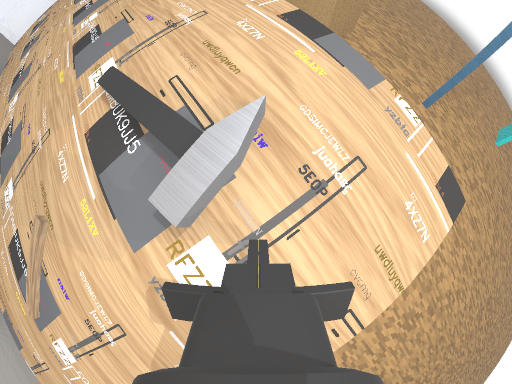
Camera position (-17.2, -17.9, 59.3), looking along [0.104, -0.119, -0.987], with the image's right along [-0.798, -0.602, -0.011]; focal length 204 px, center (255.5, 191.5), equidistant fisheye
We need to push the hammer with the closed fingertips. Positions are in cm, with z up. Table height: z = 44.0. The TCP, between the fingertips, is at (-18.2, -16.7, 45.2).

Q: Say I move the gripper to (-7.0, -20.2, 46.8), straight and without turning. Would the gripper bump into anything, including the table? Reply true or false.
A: true
